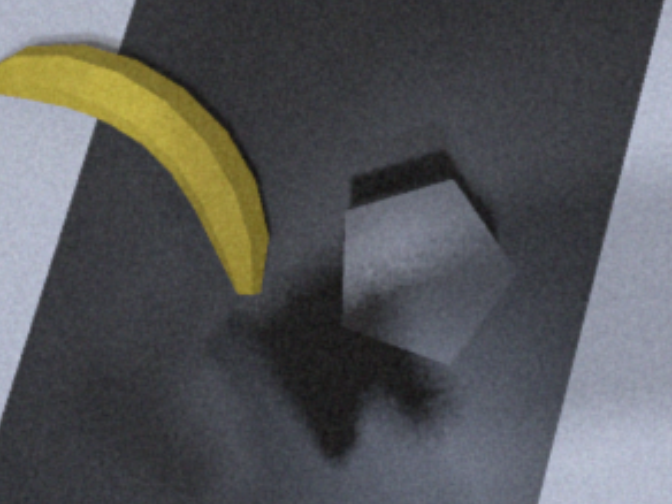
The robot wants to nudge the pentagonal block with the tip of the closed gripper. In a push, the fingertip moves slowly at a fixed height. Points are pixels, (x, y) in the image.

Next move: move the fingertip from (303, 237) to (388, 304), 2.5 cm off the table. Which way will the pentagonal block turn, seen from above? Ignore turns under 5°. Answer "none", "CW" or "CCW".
CCW
